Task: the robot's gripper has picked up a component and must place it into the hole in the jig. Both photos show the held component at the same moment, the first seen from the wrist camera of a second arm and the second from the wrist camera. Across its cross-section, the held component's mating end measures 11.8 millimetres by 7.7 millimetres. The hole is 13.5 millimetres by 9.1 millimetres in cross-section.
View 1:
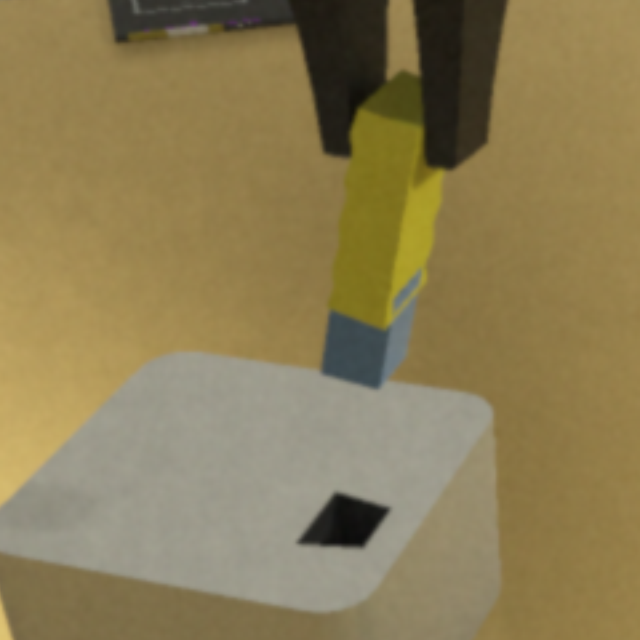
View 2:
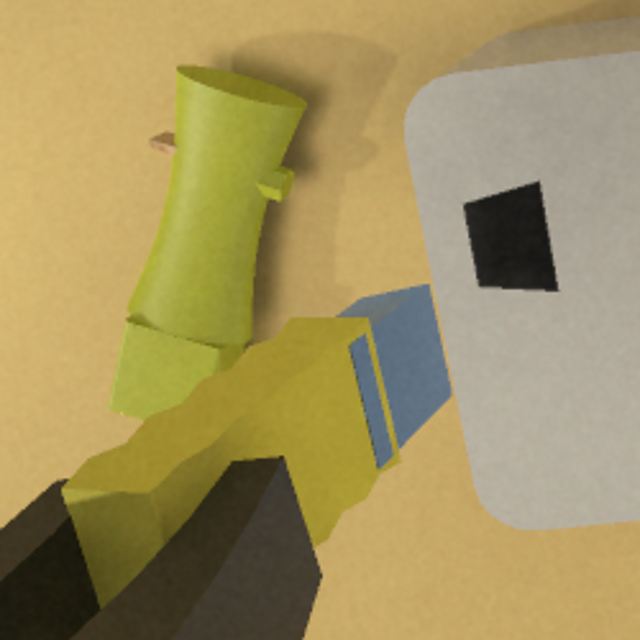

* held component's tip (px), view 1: (365, 364)
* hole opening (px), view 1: (346, 522)
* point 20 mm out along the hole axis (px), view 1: (331, 394)
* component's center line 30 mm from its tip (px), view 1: (402, 144)
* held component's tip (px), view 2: (407, 337)
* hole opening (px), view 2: (510, 241)
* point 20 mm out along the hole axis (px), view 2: (469, 307)
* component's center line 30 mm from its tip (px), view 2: (188, 526)
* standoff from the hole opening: 24.7 mm
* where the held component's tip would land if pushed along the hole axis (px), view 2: (468, 250)
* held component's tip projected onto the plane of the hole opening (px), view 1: (381, 526)

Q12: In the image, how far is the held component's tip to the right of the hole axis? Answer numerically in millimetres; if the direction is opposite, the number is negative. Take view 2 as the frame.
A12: -5.0

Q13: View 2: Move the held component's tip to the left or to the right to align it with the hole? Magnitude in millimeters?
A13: right, 5.0 mm

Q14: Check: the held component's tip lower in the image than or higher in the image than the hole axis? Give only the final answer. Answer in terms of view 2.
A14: lower

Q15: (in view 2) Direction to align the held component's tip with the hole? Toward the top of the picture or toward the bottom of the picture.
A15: up

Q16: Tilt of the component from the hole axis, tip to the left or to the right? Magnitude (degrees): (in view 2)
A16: right, 14 degrees

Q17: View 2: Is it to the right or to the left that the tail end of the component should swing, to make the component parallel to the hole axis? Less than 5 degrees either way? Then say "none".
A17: right

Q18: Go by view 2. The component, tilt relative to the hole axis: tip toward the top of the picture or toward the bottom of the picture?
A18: up

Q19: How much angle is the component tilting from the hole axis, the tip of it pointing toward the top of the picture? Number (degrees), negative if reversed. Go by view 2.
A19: 3

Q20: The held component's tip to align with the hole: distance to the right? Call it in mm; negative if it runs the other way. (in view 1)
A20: -4.8
